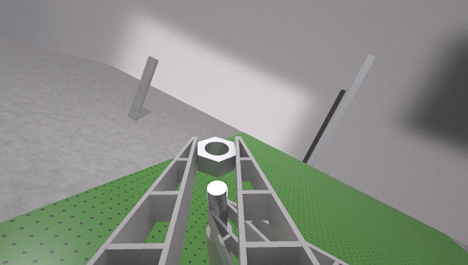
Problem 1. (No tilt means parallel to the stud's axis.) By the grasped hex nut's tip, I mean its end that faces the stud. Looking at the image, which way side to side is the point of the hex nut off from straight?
Left
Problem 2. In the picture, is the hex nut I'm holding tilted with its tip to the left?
Yes
